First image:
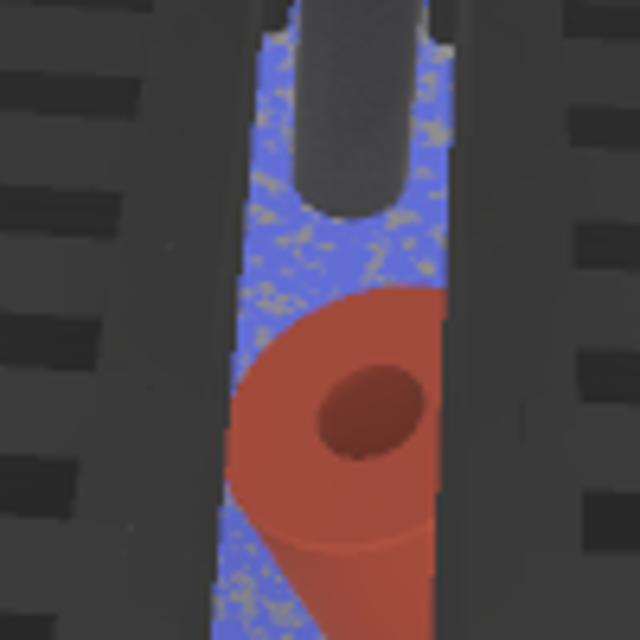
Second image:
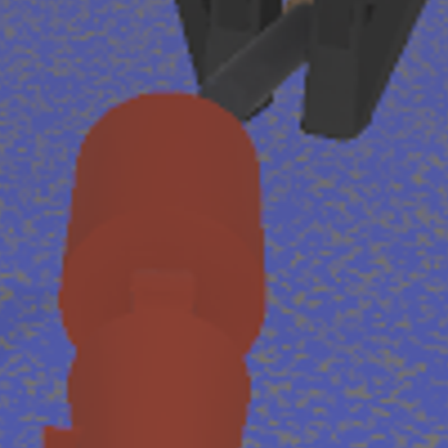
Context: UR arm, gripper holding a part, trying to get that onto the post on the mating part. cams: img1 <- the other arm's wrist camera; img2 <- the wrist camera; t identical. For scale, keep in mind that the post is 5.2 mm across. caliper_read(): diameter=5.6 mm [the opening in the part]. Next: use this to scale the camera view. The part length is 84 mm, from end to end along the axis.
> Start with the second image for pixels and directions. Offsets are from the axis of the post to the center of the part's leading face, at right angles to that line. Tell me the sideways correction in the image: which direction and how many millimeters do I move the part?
Left, 1.7 mm
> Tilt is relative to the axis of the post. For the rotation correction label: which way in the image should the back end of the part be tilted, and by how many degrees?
Left, 21°
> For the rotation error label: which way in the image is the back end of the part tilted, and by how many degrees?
Right, 21°
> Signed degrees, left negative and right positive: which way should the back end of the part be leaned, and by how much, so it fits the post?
-21°
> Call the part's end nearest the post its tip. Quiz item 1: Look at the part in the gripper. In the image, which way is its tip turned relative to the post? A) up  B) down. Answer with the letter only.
A
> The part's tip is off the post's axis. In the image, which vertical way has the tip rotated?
Up
